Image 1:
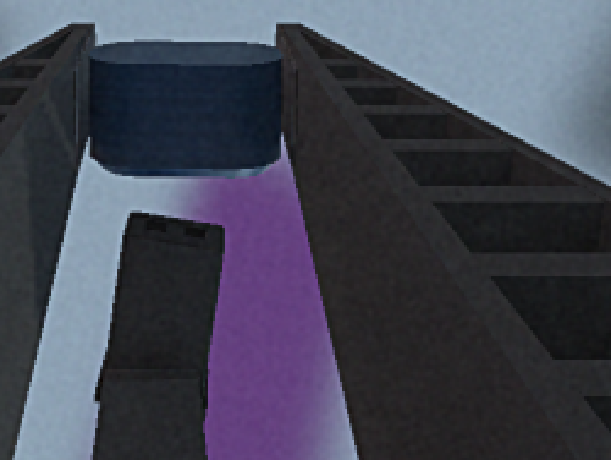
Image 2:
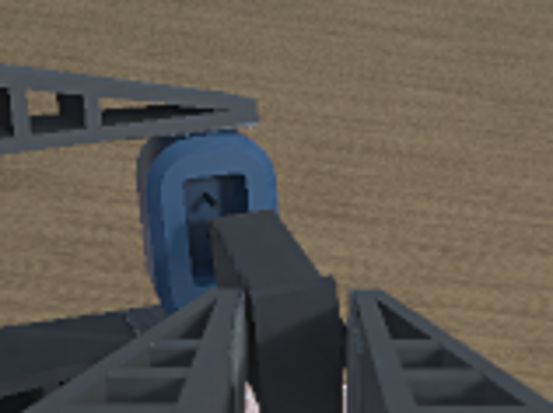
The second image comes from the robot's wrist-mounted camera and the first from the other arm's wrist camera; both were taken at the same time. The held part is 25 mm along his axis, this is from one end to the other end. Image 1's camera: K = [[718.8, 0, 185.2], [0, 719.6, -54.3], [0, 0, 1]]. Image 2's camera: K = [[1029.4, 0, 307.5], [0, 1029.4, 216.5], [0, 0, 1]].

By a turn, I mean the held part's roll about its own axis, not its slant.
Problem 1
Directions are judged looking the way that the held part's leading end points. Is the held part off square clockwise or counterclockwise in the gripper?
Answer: counterclockwise

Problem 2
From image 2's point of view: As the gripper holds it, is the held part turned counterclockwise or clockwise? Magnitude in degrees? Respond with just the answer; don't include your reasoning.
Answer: 4.3 deg counterclockwise

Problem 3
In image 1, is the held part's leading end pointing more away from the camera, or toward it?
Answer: toward
